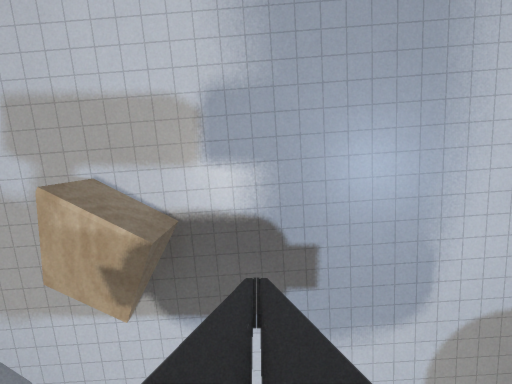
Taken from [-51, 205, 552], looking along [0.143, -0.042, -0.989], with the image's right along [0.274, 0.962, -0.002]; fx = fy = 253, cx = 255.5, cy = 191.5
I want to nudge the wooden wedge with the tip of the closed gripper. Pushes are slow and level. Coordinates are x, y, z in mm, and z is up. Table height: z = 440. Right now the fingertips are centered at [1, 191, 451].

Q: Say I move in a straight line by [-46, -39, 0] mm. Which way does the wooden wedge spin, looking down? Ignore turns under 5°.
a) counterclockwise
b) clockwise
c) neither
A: a

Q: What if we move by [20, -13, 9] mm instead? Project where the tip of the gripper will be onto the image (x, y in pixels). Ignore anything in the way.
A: [238, 346]
